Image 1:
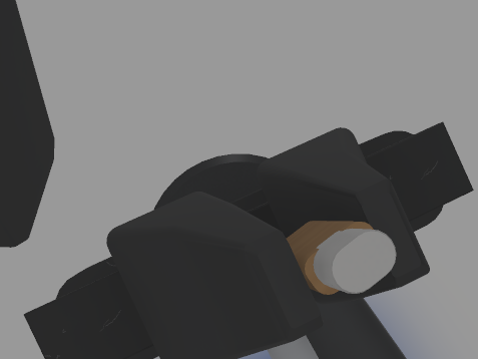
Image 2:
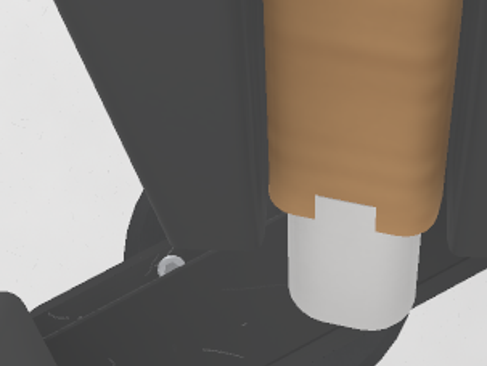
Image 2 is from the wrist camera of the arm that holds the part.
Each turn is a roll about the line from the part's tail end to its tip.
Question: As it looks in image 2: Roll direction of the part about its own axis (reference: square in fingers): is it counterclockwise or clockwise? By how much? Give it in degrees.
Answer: 12 degrees clockwise
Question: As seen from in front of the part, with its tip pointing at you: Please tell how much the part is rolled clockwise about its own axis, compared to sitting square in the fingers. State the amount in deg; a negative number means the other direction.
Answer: -12
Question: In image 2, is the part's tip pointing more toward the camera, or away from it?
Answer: Away
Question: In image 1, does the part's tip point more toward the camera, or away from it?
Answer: Toward
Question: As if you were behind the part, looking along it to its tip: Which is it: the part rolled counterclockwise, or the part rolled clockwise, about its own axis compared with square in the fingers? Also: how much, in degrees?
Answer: 12 degrees clockwise
